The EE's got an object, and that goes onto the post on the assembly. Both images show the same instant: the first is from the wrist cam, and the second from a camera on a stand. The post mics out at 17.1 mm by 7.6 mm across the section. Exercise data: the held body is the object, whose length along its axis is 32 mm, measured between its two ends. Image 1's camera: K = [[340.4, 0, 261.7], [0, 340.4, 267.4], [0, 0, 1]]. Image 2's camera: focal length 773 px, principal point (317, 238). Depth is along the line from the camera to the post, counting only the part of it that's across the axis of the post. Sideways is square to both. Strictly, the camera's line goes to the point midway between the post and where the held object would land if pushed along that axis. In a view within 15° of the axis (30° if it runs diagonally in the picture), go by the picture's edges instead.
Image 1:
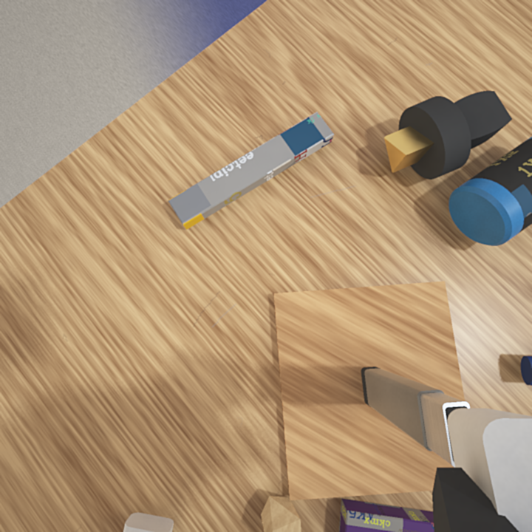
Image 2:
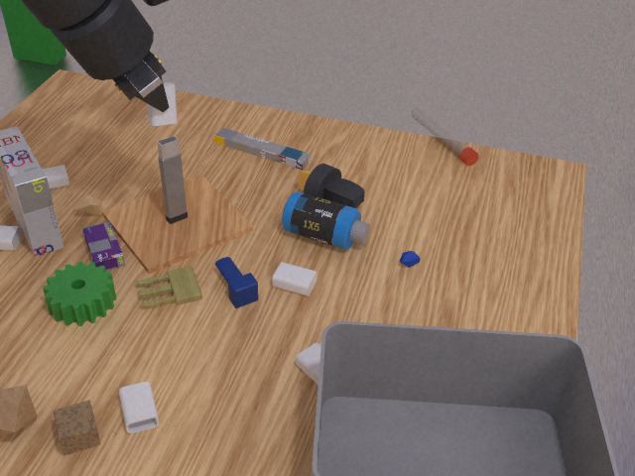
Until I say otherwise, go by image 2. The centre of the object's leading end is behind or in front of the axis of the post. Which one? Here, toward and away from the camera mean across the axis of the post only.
Behind
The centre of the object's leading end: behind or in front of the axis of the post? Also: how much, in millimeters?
Behind, 2.6 mm
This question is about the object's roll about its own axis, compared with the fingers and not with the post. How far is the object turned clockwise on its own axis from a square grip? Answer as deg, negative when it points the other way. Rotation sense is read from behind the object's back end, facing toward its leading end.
-1
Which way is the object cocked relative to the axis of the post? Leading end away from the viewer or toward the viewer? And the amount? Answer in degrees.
Toward, 19 degrees
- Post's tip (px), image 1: (460, 434)
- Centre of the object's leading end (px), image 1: (483, 459)
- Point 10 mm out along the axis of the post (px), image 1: (482, 445)
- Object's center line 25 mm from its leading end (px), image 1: (524, 486)
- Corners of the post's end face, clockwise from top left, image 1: (442, 403), (468, 401), (479, 465), (452, 467)
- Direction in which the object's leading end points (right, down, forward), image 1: [0.30, 0.32, 0.90]
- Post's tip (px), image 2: (167, 140)
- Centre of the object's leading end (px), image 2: (162, 123)
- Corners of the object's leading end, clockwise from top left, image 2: (147, 123), (172, 120), (178, 123), (153, 126)
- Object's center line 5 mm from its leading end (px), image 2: (162, 117)
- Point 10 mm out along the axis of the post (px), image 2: (166, 130)
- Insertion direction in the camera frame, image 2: [-0.03, 0.76, 0.65]
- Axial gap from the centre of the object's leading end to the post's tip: 15.6 mm
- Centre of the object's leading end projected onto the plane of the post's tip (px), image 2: (164, 139)
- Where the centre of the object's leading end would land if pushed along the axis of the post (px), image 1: (449, 438)
